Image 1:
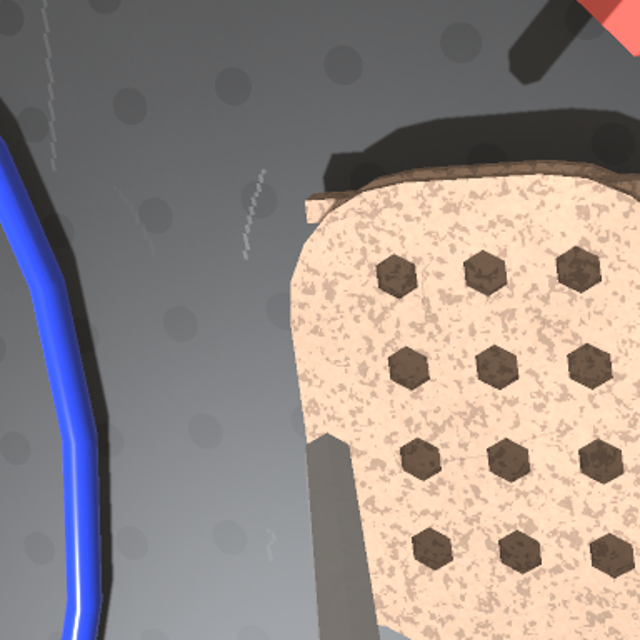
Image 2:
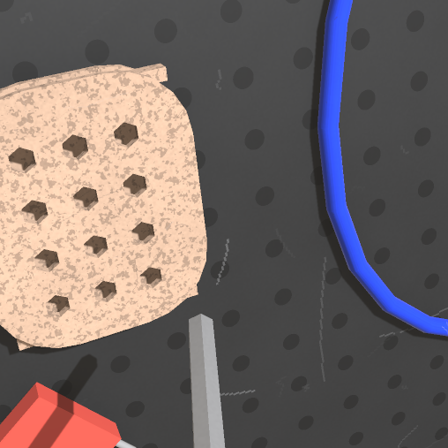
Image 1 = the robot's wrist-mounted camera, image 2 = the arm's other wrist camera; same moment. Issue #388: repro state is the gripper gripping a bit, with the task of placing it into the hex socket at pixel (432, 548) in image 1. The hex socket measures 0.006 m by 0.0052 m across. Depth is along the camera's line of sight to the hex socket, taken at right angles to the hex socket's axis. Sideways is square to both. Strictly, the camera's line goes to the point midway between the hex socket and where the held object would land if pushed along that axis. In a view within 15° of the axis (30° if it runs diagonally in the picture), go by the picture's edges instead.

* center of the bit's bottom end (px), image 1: (327, 455)
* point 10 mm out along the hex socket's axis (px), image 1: (415, 590)
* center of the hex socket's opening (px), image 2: (126, 135)
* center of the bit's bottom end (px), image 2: (200, 323)
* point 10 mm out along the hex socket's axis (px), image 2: (139, 149)
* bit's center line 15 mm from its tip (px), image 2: (204, 380)
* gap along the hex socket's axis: 33.3 mm
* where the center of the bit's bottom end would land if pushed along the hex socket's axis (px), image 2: (148, 246)
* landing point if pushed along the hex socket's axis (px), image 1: (399, 340)
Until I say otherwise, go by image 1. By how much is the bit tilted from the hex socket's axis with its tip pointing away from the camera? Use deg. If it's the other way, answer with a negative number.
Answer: 11
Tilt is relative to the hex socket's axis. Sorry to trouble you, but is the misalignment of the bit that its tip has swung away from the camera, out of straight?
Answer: Yes
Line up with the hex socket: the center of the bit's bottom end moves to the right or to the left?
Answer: right
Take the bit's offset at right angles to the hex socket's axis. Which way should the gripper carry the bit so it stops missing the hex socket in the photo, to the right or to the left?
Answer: It should carry it to the right.
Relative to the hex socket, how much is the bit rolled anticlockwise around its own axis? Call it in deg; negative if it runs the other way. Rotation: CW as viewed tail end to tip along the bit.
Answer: -8
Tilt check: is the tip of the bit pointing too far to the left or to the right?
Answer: left
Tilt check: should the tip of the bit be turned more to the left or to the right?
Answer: right
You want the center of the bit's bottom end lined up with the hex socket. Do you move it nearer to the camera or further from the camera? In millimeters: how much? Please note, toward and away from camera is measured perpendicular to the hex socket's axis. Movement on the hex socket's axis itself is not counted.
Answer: 23.5 mm further
